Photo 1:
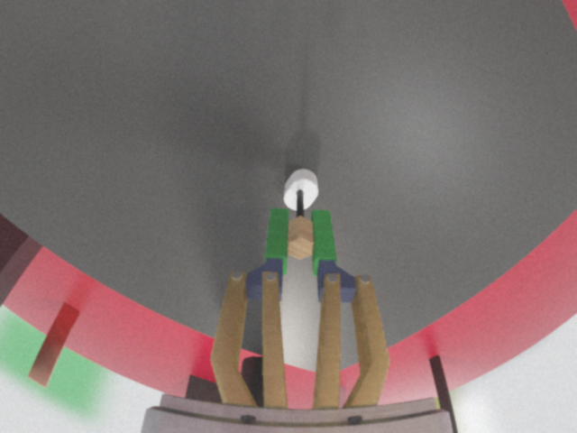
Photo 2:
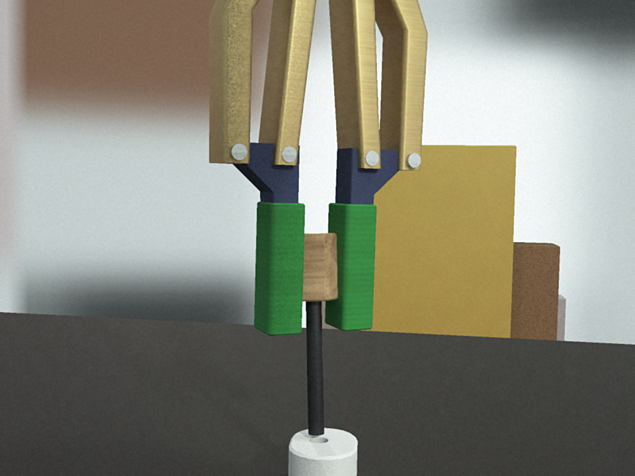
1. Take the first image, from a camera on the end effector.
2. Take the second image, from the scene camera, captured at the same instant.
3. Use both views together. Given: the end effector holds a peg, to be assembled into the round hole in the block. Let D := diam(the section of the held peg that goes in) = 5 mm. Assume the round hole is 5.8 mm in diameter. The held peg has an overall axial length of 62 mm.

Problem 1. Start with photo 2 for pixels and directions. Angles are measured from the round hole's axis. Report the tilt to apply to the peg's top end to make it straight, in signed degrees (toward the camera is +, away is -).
+4°
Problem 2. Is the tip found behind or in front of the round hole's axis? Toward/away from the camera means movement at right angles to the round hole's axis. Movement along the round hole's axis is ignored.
behind
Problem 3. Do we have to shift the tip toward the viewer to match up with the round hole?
yes
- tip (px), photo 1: (300, 192)
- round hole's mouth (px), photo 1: (299, 193)
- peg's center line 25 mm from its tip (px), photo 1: (300, 211)
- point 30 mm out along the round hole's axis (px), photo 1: (300, 219)
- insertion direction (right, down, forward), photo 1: [0.03, -0.60, 0.80]
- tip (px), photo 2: (316, 433)
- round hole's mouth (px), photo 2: (318, 439)
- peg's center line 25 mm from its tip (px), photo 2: (314, 352)
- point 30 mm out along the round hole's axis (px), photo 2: (320, 343)
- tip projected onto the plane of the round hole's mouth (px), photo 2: (316, 438)
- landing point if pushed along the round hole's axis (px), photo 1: (300, 191)
